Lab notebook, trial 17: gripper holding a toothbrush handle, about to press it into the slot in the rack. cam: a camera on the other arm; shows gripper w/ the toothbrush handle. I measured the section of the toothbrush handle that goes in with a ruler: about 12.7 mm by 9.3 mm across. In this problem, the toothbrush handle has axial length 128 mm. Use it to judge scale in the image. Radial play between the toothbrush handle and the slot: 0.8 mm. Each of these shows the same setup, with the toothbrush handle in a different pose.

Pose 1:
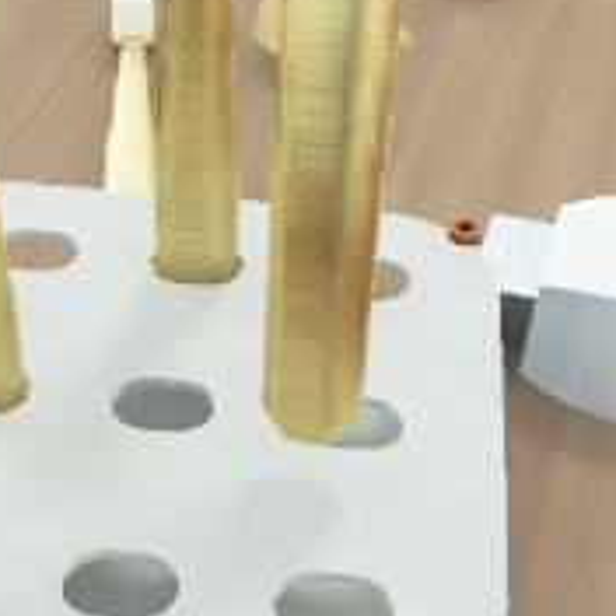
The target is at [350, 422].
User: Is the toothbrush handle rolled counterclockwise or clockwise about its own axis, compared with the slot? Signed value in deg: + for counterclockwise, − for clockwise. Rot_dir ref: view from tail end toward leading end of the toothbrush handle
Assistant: -15
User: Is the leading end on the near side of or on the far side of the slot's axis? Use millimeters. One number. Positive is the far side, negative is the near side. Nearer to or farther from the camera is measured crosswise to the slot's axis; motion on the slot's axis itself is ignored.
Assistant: -11.3
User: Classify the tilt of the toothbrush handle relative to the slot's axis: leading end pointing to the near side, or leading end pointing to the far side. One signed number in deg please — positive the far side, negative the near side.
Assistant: -12
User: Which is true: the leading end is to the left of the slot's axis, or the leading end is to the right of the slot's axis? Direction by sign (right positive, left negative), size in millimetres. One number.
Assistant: -5.2
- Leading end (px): [309, 432]

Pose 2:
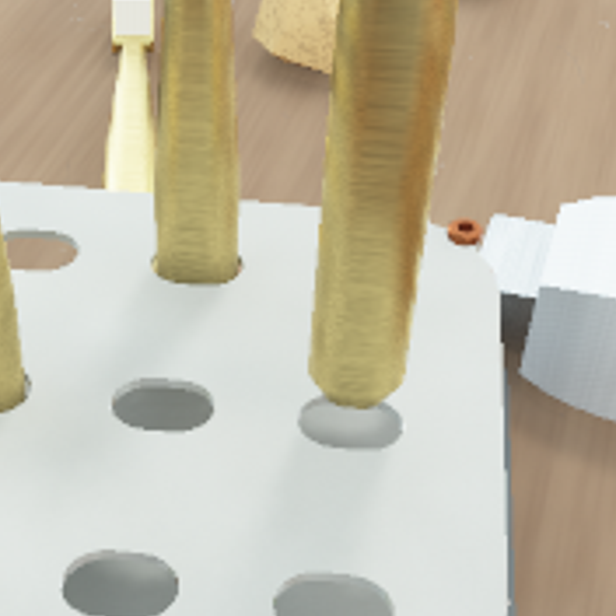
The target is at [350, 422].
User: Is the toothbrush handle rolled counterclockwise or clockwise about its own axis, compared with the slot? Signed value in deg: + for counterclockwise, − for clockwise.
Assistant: 0
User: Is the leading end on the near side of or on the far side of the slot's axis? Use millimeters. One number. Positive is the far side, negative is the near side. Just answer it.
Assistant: 0.0
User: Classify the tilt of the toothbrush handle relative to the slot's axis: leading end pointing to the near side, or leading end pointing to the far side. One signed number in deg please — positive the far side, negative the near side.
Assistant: 0
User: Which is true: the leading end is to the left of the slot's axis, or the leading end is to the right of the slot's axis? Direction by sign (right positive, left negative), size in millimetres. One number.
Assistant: 0.0
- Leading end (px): [353, 394]

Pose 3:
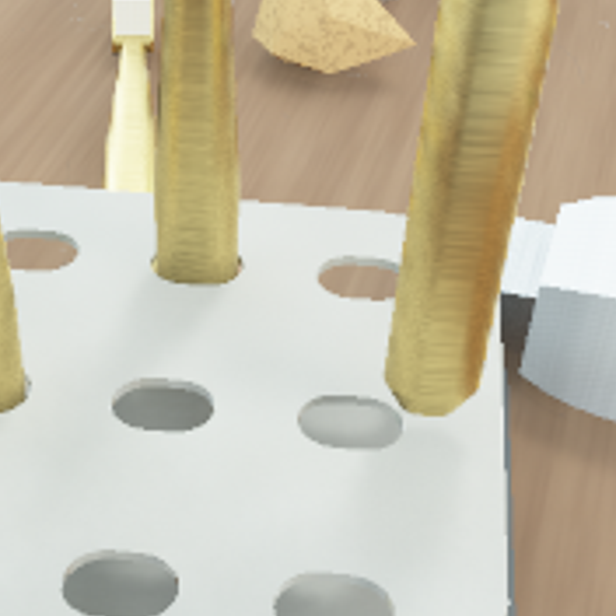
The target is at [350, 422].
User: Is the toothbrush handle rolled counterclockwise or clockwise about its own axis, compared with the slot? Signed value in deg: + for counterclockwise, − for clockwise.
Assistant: 6
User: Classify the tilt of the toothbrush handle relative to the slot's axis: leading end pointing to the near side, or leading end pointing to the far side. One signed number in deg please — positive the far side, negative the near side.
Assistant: -6
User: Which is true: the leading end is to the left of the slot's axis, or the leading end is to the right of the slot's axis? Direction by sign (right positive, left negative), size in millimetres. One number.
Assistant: 9.8
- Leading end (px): [427, 403]

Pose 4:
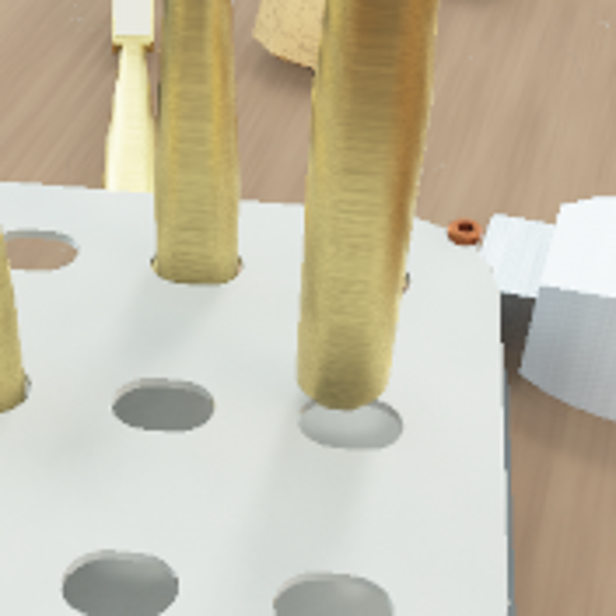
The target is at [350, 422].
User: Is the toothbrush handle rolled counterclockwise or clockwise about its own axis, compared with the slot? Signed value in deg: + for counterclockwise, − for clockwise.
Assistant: -1
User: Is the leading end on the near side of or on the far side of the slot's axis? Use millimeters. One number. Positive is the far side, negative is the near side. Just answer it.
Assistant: 4.8
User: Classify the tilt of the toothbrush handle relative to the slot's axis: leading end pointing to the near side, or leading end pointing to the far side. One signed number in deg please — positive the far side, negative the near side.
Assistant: 11
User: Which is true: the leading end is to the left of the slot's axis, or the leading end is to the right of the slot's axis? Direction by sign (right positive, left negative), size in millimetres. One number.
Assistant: -1.8
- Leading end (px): [340, 394]

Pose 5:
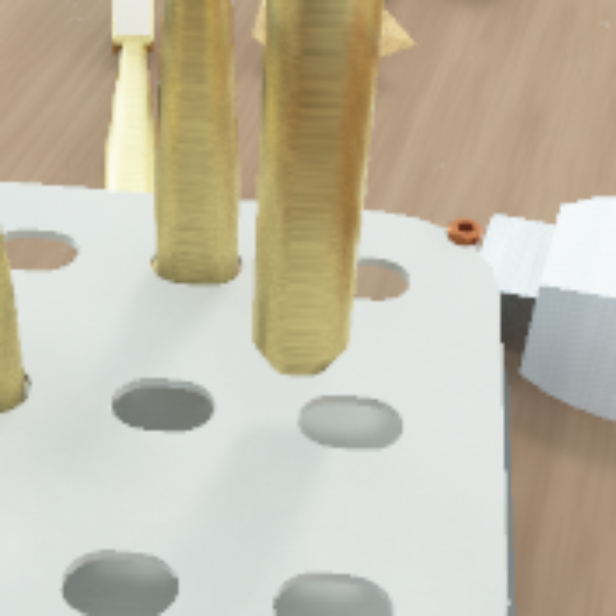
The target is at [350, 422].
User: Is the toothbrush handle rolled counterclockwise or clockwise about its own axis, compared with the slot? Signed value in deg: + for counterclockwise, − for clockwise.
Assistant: 5
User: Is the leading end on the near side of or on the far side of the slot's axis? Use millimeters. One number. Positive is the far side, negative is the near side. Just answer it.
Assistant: 0.4
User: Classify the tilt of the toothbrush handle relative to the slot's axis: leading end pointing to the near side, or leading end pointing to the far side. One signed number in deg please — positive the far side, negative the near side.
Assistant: -2
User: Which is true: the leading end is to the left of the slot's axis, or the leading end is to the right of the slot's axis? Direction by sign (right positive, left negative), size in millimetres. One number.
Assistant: -7.7
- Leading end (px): [298, 362]

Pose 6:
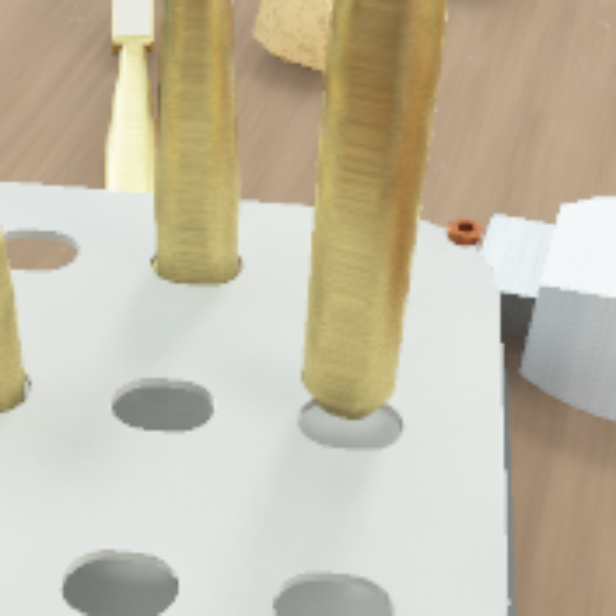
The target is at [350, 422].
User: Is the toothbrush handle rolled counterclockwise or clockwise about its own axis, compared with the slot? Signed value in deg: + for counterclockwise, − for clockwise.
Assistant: -14
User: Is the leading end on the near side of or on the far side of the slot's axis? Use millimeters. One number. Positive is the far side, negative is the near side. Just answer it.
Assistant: 1.7
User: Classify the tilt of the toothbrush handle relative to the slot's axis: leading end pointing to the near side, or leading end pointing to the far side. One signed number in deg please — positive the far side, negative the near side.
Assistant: 0
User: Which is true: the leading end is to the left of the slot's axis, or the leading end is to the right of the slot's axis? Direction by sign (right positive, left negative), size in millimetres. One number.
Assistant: -0.9
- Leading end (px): [345, 404]

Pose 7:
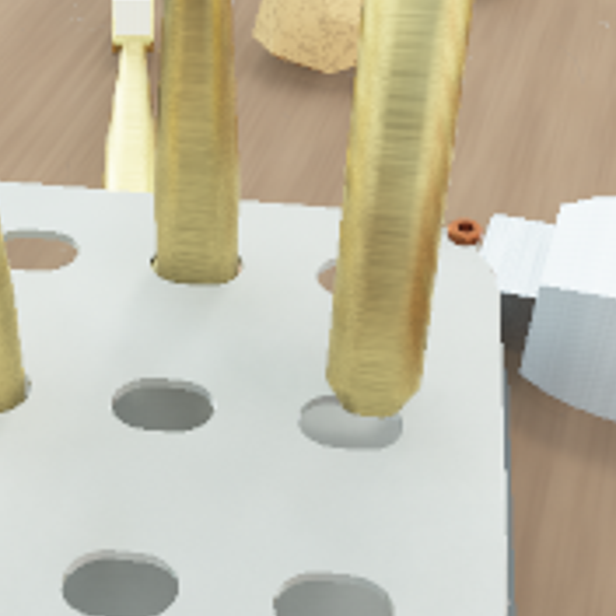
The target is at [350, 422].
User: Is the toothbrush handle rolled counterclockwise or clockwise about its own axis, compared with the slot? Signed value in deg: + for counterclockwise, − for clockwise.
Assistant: 0
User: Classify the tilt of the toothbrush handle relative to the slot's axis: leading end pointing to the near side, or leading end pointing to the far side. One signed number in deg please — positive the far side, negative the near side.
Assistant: -16
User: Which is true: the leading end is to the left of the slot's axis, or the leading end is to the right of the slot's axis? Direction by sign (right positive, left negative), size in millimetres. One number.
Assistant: 2.4
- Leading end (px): [370, 407]

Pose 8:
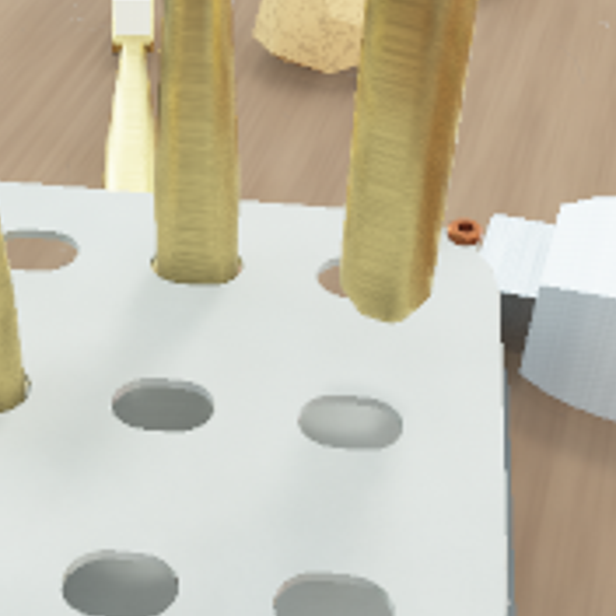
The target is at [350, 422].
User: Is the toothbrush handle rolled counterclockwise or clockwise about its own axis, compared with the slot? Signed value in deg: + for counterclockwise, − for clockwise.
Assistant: -21
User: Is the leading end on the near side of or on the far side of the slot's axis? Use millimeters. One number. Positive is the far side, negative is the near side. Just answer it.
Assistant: 11.0
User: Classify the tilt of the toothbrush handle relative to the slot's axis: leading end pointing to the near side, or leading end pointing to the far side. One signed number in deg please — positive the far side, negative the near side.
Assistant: 0
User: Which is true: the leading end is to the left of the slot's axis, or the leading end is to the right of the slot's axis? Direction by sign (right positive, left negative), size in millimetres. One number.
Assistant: 2.4
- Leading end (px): [382, 308]
